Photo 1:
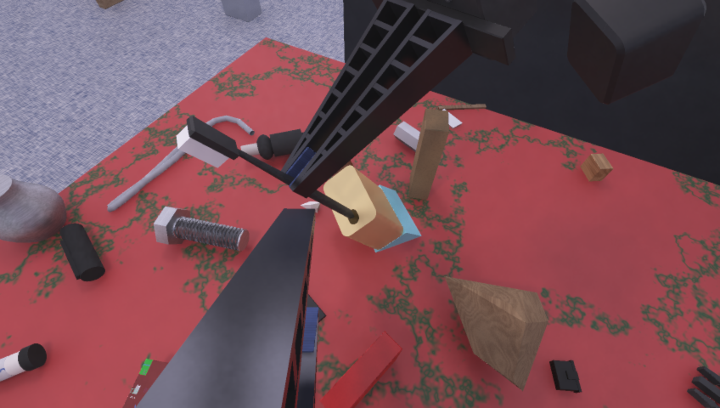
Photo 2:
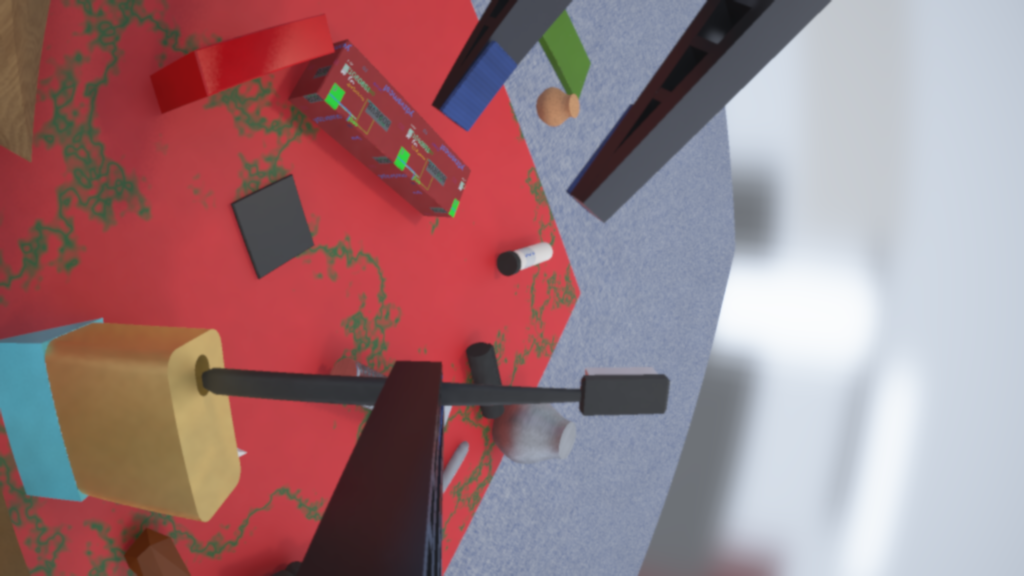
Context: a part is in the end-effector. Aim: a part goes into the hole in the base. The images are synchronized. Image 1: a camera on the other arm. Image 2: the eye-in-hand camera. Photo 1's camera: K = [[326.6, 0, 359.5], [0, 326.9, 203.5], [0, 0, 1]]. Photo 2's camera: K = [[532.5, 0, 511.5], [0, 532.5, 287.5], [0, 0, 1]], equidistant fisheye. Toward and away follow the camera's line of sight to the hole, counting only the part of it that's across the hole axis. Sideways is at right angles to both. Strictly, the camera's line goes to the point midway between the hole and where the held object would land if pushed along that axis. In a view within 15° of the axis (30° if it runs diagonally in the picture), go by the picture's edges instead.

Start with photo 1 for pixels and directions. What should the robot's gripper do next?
It's lined up and straight, so slide it straight in.

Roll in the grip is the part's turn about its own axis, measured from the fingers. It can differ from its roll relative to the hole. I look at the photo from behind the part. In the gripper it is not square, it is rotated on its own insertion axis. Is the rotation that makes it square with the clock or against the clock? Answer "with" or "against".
against

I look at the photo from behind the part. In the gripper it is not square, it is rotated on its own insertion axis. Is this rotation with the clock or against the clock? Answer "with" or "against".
with

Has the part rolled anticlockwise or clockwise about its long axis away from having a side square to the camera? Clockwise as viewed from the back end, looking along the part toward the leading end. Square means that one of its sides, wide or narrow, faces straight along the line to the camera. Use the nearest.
clockwise
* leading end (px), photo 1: (352, 215)
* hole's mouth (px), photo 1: (353, 216)
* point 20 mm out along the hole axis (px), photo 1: (339, 209)
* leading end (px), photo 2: (204, 380)
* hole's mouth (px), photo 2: (203, 375)
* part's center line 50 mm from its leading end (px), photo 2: (355, 390)
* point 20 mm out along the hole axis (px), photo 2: (259, 379)
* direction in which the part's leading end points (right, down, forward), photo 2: [-1.00, -0.02, -0.04]
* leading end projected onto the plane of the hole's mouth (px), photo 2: (203, 380)
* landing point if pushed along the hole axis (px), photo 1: (352, 215)
